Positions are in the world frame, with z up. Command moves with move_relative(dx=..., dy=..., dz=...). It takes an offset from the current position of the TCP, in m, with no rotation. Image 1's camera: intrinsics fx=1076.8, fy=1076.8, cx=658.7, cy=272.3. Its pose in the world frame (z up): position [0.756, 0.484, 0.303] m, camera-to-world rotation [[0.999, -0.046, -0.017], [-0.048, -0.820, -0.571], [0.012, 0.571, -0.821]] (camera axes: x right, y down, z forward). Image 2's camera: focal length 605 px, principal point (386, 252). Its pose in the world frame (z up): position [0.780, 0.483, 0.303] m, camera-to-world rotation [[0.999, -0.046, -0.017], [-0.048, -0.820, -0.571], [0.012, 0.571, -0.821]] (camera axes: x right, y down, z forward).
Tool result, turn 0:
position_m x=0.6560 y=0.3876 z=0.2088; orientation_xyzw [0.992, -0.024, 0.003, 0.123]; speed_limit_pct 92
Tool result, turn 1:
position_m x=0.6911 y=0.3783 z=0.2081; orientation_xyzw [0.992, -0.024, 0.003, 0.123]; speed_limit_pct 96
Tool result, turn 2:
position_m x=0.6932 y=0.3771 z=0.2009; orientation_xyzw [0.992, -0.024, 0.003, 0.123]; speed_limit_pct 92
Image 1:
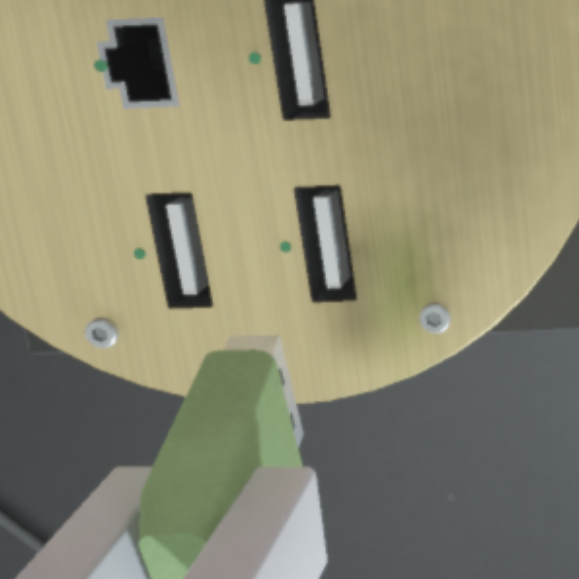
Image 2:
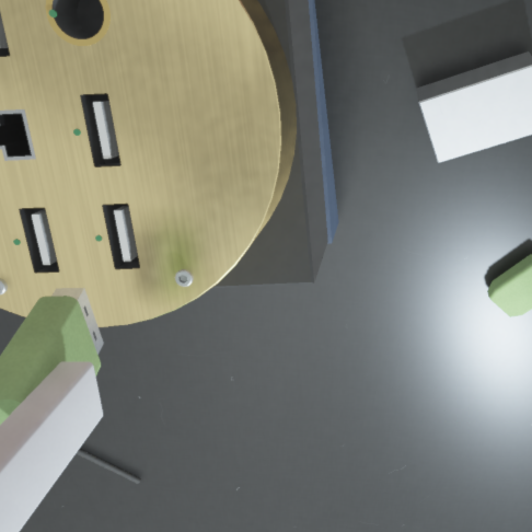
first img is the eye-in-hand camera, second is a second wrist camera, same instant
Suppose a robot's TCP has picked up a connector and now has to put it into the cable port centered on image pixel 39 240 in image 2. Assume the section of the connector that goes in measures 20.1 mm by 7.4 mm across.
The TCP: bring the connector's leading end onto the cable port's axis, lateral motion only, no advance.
move_relative(dx=-0.0207, dy=0.0151, dz=-0.0046)
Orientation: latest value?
[0.992, -0.024, 0.003, 0.123]
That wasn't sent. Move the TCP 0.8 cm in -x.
move_relative(dx=-0.0080, dy=0.0000, dz=0.0000)
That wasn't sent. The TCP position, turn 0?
x=0.6560 y=0.3876 z=0.2088
